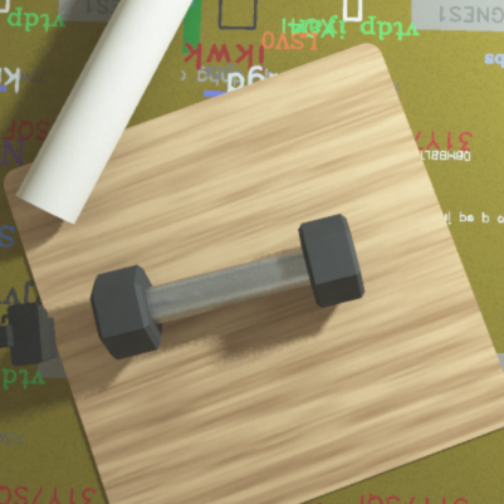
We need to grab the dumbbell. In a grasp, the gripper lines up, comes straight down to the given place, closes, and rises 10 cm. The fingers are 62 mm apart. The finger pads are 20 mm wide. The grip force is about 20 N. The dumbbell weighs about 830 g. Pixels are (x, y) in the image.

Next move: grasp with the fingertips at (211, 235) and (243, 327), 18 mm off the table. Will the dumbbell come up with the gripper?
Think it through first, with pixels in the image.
Way in: clear.
The fingers overlap it by 18 mm from their tips.
Width at the pads: 25 mm
Once gripped, the pads press on it about 5° from head-on.
Weight: about 830 g
Center of mass: (229, 286), 1 mm horizontally from the middle of where it's gripped
The pads can hold that.
Answer: Yes
